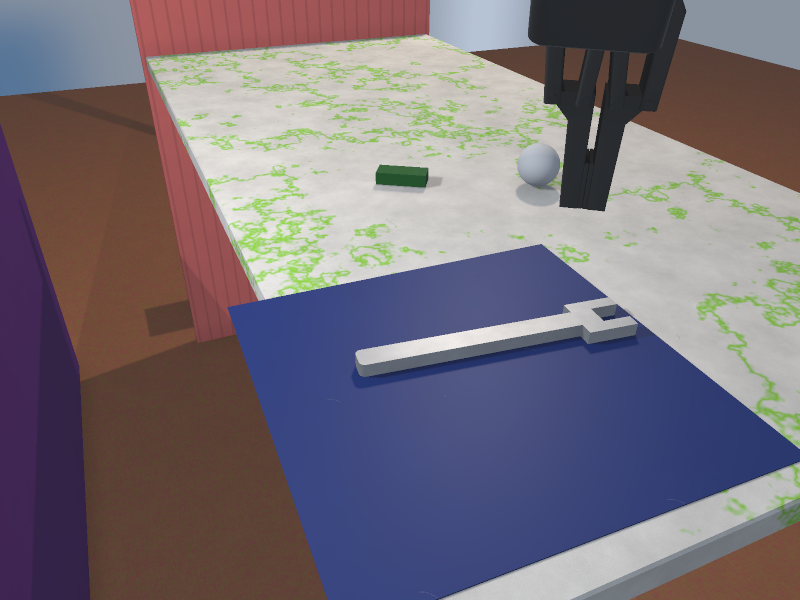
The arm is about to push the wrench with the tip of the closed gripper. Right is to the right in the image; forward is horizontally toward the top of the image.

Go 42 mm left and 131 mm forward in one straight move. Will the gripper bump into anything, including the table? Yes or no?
No
